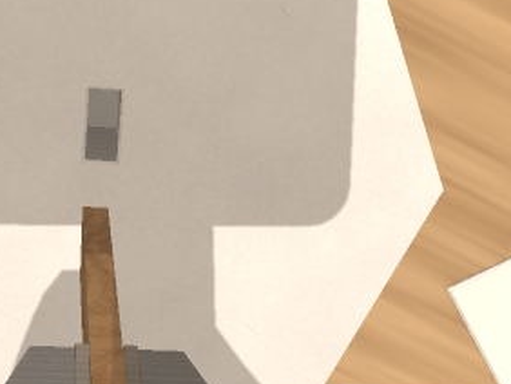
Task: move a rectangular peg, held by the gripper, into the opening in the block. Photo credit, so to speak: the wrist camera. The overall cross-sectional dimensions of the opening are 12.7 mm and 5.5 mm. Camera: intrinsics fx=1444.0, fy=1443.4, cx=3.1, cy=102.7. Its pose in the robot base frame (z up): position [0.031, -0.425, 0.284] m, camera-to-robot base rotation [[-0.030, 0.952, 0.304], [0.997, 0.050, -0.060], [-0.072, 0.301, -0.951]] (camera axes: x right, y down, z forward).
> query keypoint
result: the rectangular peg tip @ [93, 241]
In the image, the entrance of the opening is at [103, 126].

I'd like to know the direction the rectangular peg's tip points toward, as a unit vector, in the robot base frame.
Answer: [0.06, -0.03, -1.00]
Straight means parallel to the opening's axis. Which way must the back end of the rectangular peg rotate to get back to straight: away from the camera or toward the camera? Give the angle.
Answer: Away from the camera, 3.3°
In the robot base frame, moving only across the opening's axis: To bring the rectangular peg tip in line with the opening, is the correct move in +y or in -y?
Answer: +y
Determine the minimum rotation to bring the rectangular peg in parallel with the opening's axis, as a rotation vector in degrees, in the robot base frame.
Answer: [2, 3, 0]
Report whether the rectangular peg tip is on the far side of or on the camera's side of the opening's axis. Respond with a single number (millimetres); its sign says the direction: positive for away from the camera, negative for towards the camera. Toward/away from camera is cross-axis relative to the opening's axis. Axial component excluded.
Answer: +10.2
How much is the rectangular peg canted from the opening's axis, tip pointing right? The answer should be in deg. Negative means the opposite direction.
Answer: -2.0
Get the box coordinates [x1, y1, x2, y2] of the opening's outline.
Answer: [84, 89, 121, 162]
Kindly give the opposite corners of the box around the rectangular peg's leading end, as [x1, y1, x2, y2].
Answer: [79, 206, 108, 275]
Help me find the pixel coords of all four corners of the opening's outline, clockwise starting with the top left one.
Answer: [89, 89], [121, 91], [116, 162], [84, 160]
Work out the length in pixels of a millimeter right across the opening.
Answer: 5.9
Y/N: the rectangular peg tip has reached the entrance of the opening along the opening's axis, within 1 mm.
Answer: No
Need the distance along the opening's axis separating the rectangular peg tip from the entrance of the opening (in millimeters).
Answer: 25.9
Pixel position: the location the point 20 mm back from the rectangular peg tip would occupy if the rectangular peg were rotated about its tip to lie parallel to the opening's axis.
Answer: [92, 297]
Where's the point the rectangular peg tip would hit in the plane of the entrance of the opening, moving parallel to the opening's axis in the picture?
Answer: [95, 182]
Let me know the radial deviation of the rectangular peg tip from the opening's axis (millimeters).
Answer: 10.2
